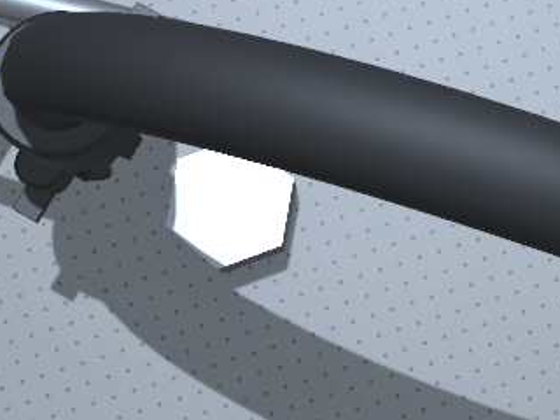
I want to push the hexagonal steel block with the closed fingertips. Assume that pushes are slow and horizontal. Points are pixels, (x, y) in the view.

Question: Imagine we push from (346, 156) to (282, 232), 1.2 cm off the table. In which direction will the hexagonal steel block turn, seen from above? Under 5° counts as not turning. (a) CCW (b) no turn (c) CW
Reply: c
